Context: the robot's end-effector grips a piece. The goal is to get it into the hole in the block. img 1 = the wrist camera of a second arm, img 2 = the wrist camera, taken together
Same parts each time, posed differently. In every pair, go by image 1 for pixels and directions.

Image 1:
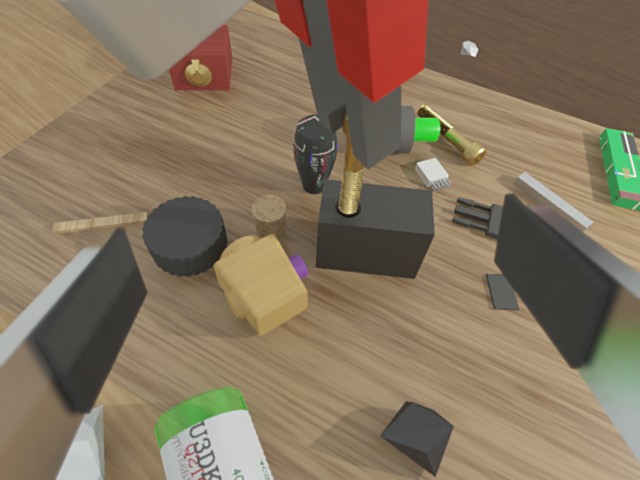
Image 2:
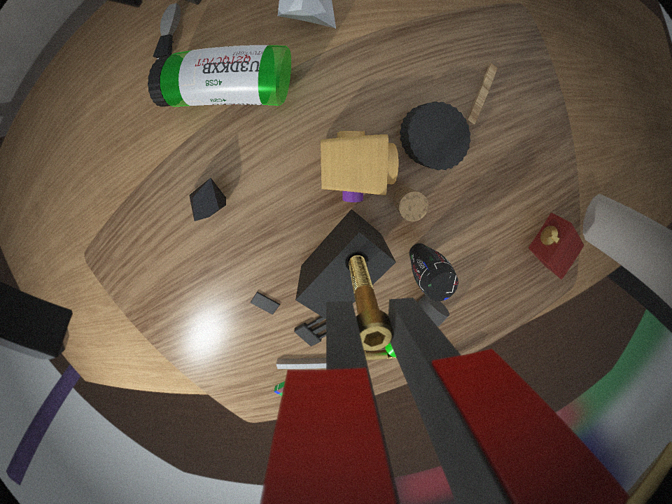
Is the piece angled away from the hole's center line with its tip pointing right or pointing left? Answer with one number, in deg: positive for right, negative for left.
0
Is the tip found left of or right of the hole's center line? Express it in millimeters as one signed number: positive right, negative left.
0
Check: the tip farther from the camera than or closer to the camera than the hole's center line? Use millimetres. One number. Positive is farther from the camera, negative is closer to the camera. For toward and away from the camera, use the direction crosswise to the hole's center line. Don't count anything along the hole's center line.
0
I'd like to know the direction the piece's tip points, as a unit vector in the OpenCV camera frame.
[-0.04, 0.57, 0.82]

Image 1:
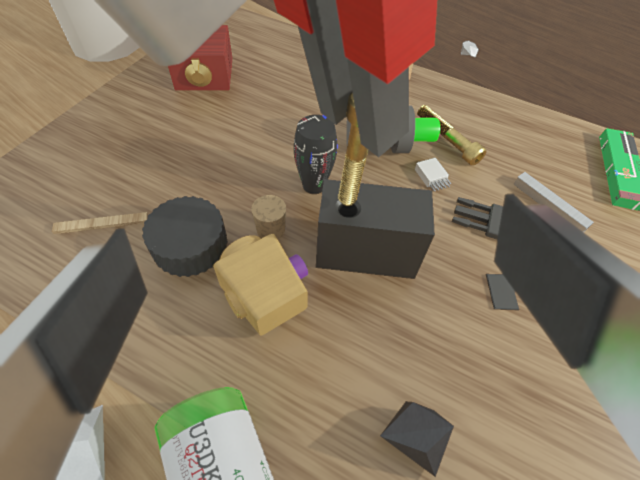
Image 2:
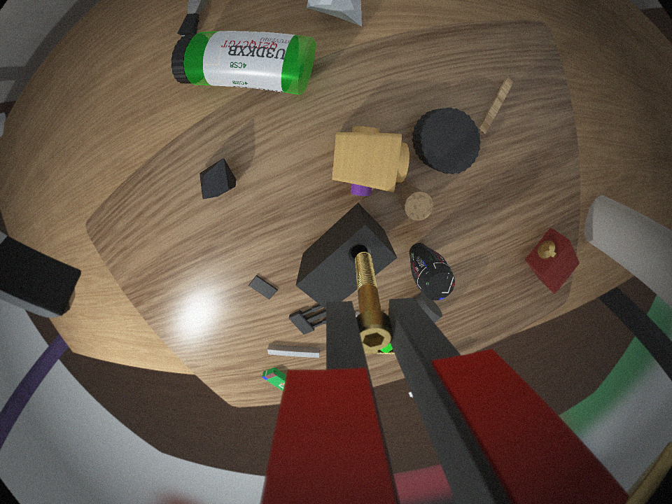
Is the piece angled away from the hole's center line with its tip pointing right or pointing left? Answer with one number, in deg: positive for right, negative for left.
-2
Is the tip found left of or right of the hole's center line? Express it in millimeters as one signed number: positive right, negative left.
-1
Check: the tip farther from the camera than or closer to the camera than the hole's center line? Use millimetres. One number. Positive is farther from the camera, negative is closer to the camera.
2
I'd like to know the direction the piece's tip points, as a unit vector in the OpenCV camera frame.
[-0.08, 0.56, 0.83]
